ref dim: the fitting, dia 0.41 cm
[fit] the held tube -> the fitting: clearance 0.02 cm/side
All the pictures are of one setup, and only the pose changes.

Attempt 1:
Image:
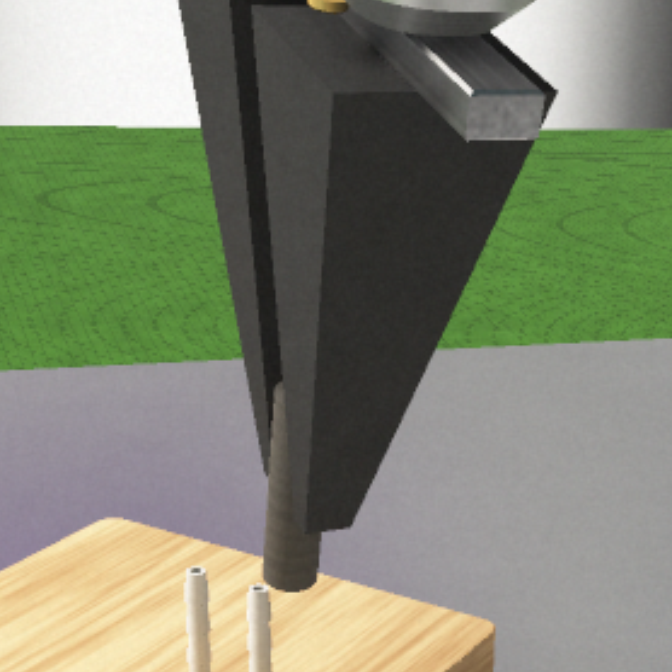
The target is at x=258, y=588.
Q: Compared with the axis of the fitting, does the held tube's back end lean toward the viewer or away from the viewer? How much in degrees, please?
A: toward, 10°
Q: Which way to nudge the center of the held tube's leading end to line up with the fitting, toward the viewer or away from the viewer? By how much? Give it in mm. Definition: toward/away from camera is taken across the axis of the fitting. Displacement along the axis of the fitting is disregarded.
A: away, 1.3 mm
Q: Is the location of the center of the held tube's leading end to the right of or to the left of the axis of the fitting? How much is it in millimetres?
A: right, 5.0 mm

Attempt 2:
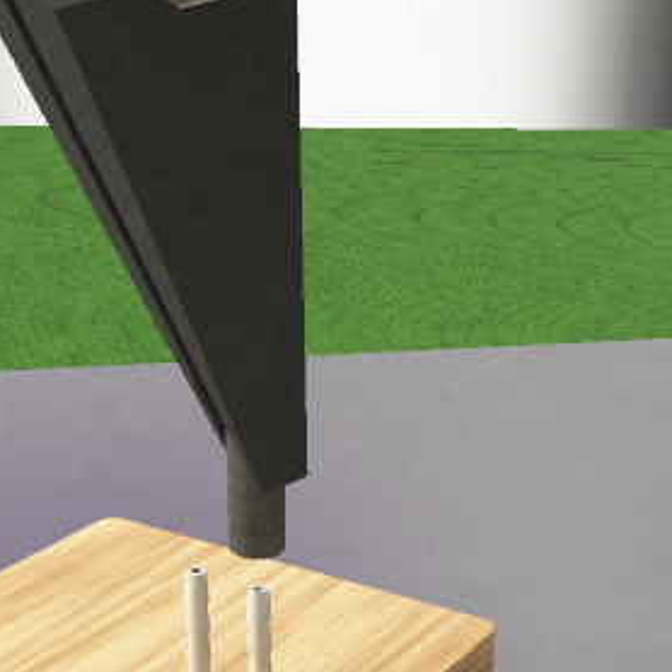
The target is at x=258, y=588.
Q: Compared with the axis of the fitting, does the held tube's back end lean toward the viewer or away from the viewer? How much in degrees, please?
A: toward, 1°
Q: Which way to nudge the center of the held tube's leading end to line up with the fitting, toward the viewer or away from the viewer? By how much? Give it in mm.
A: away, 1.8 mm
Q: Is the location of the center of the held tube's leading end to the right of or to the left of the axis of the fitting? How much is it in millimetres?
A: left, 0.1 mm
